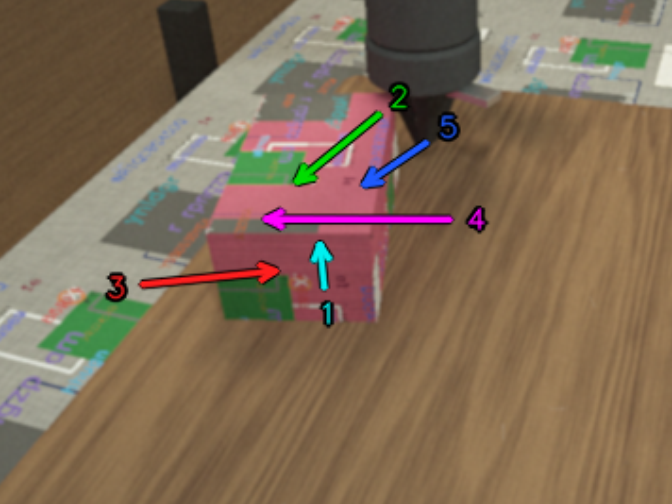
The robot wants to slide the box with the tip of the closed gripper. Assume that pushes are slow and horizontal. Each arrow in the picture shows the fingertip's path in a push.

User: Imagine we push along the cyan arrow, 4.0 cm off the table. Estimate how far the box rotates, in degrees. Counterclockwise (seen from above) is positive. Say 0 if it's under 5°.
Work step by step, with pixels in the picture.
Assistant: The push goes from (324, 287) to (319, 244).
In the picture, it goes mostly up.
The center of mass is at (315, 197). Projected to the push's height, it's at (313, 183).
The push's line passes through the center of mass.
Pushing up, through the center of mass, slides it with almost no turn.
Answer: 0
